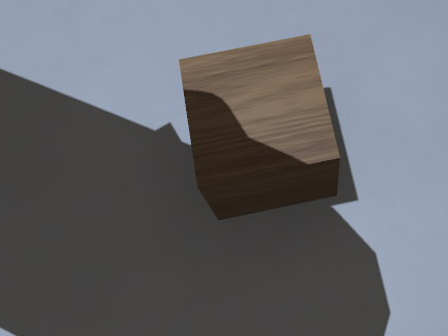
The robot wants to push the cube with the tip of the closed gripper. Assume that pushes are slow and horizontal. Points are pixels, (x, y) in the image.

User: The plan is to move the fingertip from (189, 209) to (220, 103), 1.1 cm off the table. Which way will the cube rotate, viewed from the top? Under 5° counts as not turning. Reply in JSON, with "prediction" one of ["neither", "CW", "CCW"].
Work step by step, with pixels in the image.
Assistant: In the image, it goes mostly up.
The center of mass is at (262, 131). Projected to the push's height, it's at (265, 145).
The push's line passes left of the center of mass.
Pushing up, left of the center of mass, turns it clockwise.
Answer: {"prediction": "CW"}
